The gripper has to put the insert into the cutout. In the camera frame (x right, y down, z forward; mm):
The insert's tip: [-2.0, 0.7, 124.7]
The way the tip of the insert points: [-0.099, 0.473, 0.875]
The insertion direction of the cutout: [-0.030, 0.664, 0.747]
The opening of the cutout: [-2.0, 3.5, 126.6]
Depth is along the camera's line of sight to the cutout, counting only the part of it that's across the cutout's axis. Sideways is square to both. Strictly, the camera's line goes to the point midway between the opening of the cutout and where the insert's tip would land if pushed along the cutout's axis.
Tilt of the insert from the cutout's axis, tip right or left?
left
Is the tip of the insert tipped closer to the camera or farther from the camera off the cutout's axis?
farther
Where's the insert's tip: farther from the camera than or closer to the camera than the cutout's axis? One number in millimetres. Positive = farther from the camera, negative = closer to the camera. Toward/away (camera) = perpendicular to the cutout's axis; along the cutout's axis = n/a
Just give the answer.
+0.9
